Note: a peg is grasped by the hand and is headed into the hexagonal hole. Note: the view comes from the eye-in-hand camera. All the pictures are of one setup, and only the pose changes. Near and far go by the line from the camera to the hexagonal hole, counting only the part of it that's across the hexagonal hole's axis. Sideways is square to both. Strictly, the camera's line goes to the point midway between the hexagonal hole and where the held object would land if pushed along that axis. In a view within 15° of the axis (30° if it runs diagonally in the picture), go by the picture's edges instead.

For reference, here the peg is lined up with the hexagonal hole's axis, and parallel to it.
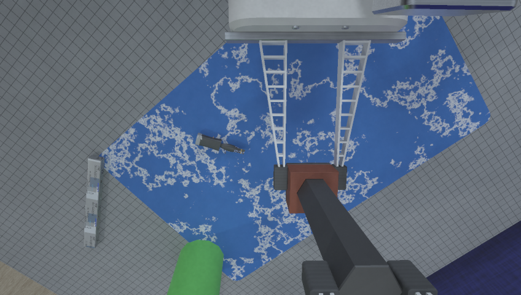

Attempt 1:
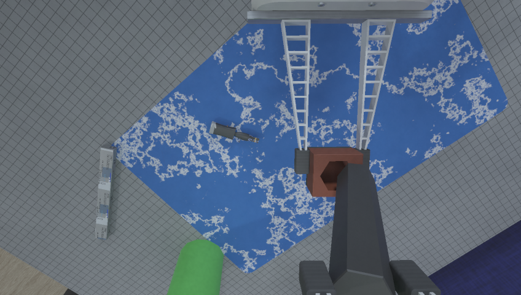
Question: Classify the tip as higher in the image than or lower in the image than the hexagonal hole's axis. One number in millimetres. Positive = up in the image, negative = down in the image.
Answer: -0.3
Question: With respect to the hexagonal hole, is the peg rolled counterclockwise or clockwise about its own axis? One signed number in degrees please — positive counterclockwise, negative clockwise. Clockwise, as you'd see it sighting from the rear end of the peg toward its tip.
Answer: -1
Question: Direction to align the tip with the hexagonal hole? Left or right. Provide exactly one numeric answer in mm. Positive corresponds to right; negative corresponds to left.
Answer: -12.4
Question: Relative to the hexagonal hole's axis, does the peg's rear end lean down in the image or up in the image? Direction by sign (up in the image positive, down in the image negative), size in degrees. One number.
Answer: -9
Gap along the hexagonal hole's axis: 3.8 mm

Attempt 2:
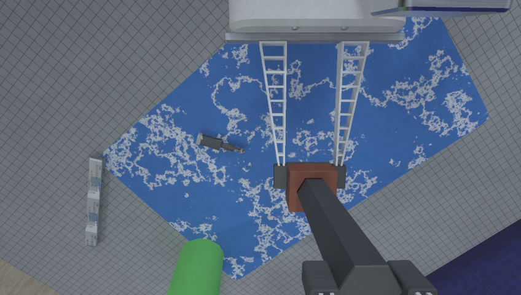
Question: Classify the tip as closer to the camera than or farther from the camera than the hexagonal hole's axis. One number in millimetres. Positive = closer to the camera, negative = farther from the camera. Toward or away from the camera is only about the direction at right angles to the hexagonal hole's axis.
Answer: 0.1
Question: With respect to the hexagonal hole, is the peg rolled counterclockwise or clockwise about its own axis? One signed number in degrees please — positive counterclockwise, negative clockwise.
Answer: 0
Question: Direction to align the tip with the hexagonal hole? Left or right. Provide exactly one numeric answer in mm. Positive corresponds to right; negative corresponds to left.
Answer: 0.1
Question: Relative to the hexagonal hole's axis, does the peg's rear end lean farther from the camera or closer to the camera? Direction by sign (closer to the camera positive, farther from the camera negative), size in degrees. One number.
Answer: 0
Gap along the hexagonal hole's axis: 2.8 mm

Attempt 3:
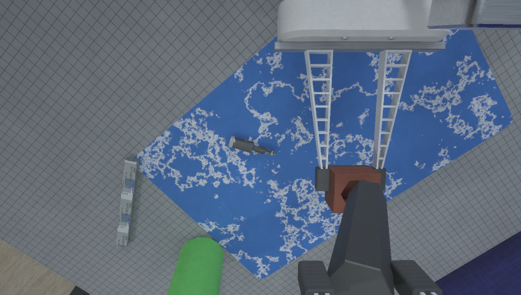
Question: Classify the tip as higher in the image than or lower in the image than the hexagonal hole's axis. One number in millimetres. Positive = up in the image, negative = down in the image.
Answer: 5.6
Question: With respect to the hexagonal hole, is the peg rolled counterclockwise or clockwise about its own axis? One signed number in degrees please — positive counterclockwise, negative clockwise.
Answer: -3
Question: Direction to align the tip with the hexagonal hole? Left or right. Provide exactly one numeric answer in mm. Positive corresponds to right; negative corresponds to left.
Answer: -0.7
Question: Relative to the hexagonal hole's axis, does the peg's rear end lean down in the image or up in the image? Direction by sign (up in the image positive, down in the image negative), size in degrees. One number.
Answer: 0
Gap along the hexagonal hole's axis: 18.7 mm
